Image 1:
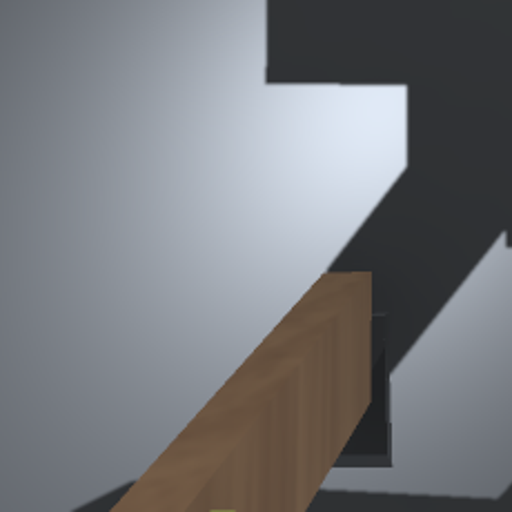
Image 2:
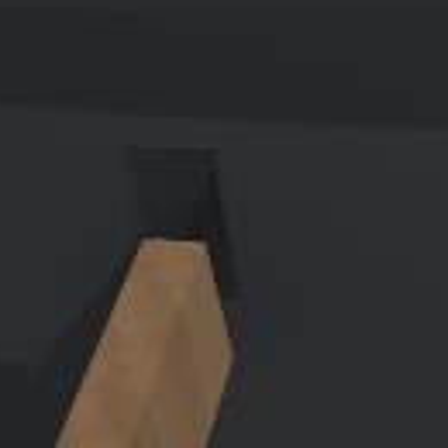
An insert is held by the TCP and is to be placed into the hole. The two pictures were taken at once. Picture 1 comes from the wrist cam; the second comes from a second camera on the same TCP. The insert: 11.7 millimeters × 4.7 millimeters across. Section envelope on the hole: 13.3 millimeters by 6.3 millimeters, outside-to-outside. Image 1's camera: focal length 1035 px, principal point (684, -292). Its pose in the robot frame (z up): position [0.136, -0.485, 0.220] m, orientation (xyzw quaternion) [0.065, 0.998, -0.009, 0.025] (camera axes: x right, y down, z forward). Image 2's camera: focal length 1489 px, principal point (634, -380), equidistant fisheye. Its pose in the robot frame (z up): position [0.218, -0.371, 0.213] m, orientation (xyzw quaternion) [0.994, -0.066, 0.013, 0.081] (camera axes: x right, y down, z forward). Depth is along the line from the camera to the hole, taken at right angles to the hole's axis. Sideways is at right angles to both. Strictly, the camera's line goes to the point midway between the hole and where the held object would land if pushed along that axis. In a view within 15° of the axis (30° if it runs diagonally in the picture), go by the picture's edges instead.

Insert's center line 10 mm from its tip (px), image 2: (155, 392)
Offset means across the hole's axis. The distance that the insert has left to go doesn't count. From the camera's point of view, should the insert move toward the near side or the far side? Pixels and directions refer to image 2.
Toward the near side.
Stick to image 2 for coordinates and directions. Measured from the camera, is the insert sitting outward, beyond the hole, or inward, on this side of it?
Outward
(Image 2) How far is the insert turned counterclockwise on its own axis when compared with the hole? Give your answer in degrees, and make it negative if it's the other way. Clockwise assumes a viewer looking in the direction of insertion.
0
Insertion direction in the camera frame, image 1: [0.05, 0.01, 1.00]
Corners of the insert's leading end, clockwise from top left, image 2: (143, 238), (205, 242), (233, 357), (174, 353)
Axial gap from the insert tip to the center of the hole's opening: 1.0 mm
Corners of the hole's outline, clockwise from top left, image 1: (317, 320), (381, 320), (385, 460), (320, 459)
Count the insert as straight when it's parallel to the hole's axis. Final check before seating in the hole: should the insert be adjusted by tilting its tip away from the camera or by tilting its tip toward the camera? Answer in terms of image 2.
It should be adjusted by tilting its tip 7° away from the camera.
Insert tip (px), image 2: (189, 300)
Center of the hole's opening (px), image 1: (351, 390)
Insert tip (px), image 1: (346, 337)
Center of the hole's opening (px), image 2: (181, 230)
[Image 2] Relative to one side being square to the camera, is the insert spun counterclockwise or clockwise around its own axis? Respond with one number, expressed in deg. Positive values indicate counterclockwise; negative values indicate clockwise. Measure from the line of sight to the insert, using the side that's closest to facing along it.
25
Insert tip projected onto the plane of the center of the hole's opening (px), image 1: (350, 331)
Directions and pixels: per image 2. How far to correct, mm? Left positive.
2.5 mm
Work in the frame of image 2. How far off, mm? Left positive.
-2.5 mm
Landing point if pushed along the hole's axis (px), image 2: (192, 292)
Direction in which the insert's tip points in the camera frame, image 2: [0.00, -0.28, 0.96]
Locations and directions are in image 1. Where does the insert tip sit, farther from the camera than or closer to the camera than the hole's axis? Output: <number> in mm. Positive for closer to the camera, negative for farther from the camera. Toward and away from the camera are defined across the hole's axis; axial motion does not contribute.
4.7
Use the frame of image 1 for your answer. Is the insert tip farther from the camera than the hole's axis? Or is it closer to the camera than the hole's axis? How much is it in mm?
4.7 mm closer
